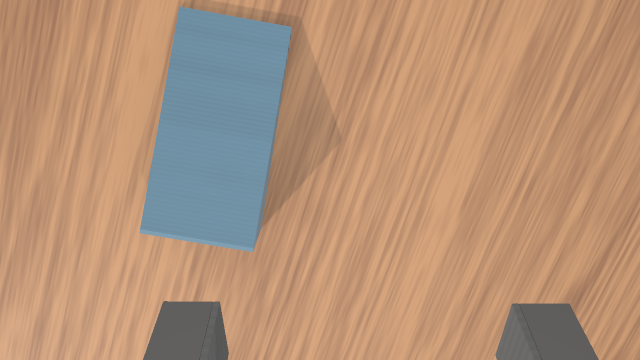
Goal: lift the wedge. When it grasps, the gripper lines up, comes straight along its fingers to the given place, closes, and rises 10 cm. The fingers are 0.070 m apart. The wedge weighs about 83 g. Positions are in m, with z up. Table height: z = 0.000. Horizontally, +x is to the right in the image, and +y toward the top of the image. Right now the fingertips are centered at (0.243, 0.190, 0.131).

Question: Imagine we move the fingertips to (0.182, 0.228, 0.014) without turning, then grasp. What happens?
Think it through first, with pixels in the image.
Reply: Open fingertips: (139, 117) and (289, 117)
Their height above the table: 0.014 m
Way in: clear.
The fingers overlap it by 0.011 m from their tips.
Width at the pads: 0.054 m
Once gripped, the pads press on it about 15° from head-on.
Weight: about 83 g
Center of mass: (215, 155)
The pads can hold that.
Answer: It's held firmly, and lifts cleanly.
